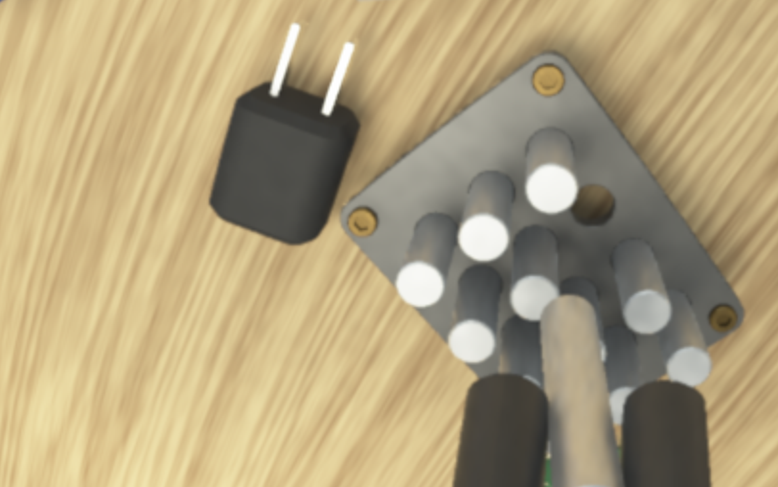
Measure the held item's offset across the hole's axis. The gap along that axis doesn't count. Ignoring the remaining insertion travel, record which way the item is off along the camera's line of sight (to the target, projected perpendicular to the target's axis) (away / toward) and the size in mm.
Away, 4.1 mm

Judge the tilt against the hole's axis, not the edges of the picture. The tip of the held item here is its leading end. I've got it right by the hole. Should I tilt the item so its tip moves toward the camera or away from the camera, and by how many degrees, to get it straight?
Tip away from the camera, 7°

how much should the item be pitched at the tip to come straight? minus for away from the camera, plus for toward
-7°

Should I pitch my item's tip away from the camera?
Yes.

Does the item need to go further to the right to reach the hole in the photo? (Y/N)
Y
